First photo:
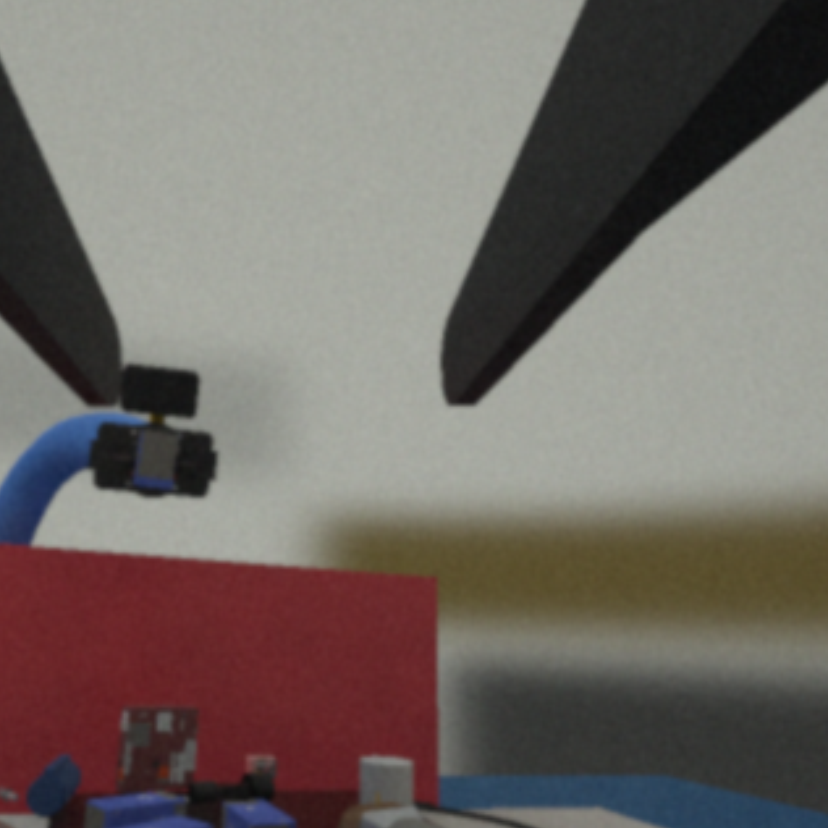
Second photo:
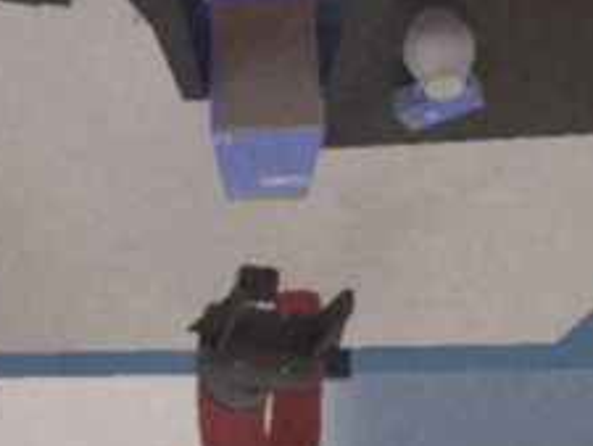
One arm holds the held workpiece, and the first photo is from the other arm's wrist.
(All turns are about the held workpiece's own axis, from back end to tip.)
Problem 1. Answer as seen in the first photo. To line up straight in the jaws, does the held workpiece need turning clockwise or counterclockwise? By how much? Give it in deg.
Counterclockwise, 2°
